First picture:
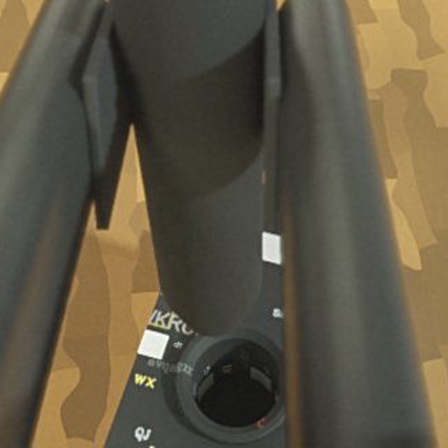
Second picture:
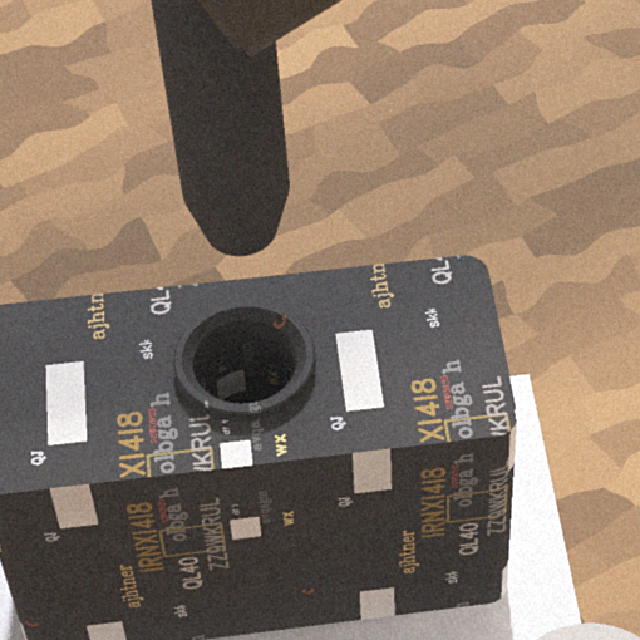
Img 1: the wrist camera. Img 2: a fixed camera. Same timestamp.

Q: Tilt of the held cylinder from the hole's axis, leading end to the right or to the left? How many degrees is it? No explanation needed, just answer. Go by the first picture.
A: 0.0°
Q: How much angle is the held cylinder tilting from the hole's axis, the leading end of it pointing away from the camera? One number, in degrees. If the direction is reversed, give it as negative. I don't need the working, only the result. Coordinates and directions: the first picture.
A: -0.6
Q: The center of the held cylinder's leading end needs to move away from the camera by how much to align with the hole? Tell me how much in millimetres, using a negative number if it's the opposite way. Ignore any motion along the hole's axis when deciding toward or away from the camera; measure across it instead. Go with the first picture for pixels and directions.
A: 1.0
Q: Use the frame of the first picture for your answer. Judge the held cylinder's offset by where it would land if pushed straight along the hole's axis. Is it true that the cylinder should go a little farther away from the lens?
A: Yes
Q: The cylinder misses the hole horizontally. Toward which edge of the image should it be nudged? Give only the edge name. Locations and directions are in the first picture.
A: right
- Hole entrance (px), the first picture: (235, 378)
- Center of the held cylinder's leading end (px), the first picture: (213, 304)
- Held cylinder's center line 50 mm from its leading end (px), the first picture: (201, 158)
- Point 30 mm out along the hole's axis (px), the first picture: (233, 323)
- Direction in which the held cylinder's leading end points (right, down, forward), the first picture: [0.01, 0.66, 0.75]
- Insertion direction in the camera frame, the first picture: [0.01, 0.65, 0.76]
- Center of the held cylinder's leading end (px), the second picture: (241, 228)
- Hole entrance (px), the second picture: (244, 355)
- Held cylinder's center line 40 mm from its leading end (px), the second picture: (220, 71)
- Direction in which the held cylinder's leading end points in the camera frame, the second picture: [-0.01, 0.61, 0.79]
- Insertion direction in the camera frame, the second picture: [-0.02, 0.62, 0.79]
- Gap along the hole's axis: 41.7 mm
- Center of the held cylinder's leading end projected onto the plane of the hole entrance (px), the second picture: (256, 367)
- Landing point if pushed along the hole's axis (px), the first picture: (219, 383)
